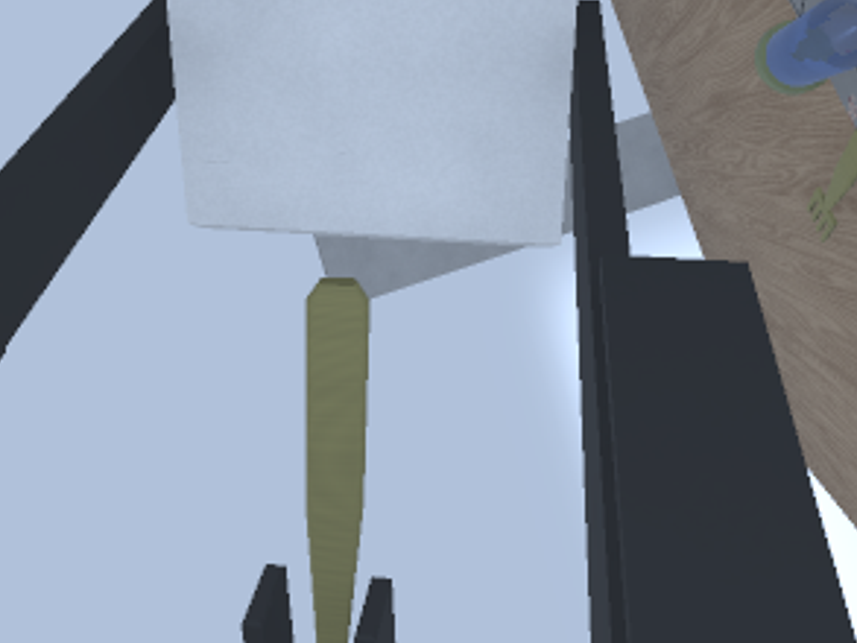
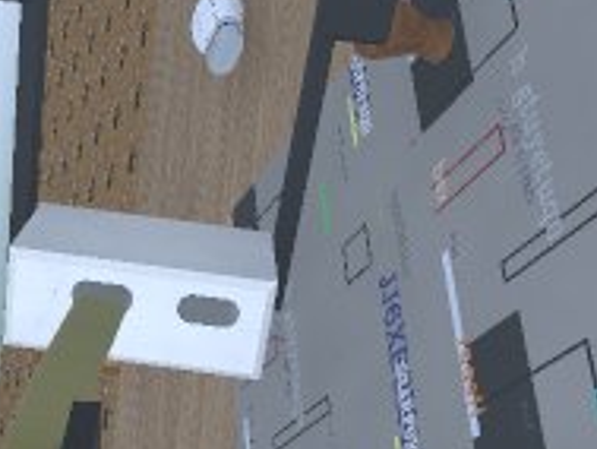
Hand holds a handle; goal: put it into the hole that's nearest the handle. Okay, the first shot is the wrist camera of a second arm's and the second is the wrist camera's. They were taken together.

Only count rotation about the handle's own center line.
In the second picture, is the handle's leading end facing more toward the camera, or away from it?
Away

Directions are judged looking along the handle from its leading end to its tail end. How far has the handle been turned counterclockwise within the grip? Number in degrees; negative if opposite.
10
